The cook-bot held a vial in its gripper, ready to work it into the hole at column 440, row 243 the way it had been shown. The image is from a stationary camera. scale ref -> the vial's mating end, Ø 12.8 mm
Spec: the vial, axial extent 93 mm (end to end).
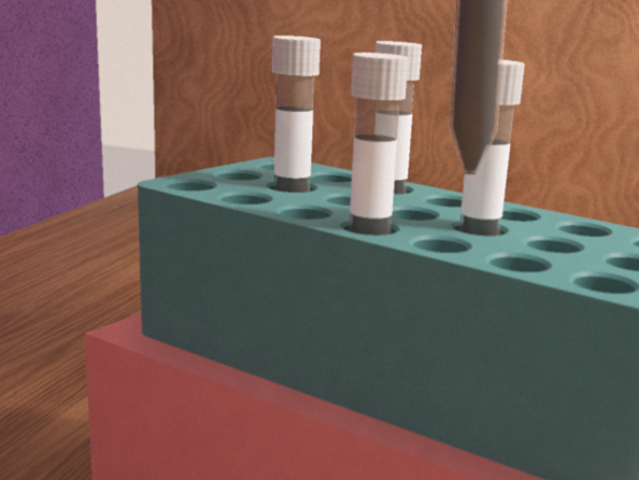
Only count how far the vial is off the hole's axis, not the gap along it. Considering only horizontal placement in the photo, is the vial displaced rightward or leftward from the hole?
It's displaced rightward.
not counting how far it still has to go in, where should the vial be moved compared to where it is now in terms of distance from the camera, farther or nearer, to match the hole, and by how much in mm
farther, 15.4 mm
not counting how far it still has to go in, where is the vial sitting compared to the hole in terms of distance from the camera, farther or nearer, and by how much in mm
nearer, 15.4 mm
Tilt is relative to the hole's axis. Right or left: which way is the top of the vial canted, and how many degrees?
Left, 2 degrees
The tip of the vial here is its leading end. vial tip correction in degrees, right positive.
-2
